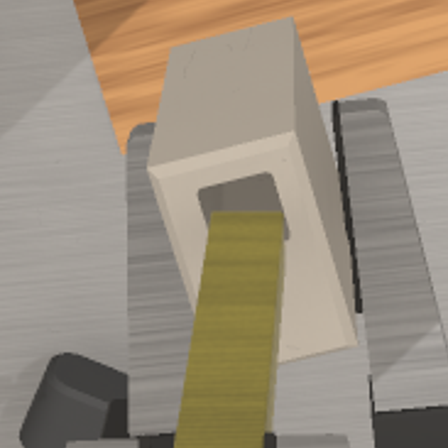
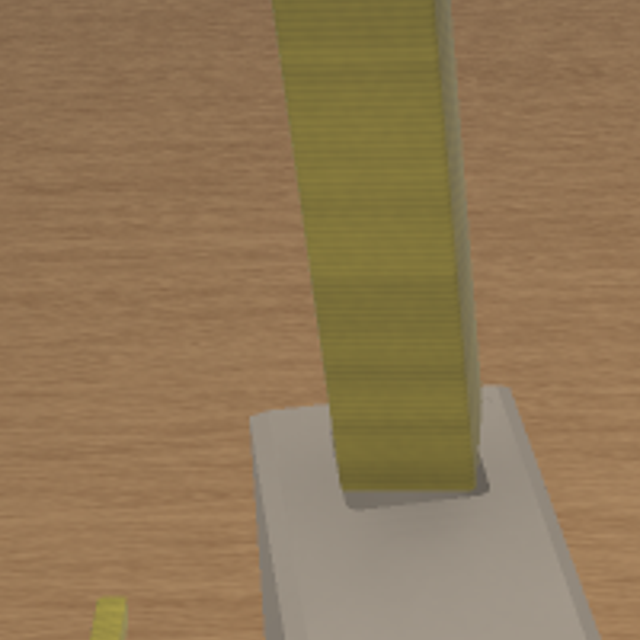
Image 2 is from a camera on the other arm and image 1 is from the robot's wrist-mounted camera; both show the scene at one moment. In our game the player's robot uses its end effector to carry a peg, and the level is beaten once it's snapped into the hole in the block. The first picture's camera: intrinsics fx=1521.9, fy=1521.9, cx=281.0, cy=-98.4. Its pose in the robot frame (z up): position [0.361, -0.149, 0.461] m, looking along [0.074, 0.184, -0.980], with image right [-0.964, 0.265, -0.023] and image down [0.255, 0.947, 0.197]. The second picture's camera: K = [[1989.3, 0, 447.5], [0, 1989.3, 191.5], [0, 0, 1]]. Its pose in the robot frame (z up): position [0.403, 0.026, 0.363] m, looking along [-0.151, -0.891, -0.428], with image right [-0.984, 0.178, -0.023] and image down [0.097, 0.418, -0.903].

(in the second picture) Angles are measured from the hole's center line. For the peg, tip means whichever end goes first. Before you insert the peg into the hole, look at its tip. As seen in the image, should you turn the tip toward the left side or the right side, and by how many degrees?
The left side, 4 degrees
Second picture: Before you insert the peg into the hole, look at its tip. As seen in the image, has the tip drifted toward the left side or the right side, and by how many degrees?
The right side, 4 degrees
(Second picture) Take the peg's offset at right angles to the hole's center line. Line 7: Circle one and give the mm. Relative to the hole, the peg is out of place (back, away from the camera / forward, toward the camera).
Forward, toward the camera, 2 mm
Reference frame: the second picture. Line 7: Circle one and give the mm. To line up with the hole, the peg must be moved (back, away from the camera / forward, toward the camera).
Back, away from the camera, 2 mm
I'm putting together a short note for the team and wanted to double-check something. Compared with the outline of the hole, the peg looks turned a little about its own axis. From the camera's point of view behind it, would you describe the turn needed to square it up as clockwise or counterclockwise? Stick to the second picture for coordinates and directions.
Counterclockwise
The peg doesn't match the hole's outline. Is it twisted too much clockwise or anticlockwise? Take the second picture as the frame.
clockwise
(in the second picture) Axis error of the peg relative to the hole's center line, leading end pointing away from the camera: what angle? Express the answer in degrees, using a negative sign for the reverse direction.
7
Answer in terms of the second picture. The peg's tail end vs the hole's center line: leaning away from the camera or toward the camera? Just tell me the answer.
Toward
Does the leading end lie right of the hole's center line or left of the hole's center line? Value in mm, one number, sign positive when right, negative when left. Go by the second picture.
0
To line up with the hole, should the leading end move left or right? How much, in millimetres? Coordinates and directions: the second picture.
0 mm
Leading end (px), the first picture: [248, 241]
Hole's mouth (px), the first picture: [244, 214]
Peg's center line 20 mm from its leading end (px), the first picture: [235, 354]
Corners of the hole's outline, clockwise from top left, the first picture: [195, 189], [271, 170], [292, 239], [217, 258]
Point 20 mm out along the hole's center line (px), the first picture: [239, 302]
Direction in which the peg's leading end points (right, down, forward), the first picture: [0.05, -0.39, 0.92]
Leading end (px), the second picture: [413, 445]
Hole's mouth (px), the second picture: [408, 458]
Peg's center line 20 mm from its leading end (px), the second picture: [385, 194]
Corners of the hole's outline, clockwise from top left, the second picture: [328, 425], [465, 409], [492, 494], [347, 511]
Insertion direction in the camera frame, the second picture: [0.01, 0.87, 0.49]
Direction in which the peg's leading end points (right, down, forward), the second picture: [0.07, 0.80, 0.60]
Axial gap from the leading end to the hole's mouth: 3 mm
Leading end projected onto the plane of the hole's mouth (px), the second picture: [413, 478]
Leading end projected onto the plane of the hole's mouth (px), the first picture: [248, 230]
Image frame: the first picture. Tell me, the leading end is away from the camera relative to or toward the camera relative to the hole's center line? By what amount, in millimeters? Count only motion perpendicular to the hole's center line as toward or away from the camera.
Away, 2 mm
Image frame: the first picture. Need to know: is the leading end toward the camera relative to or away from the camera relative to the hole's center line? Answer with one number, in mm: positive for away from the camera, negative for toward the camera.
2
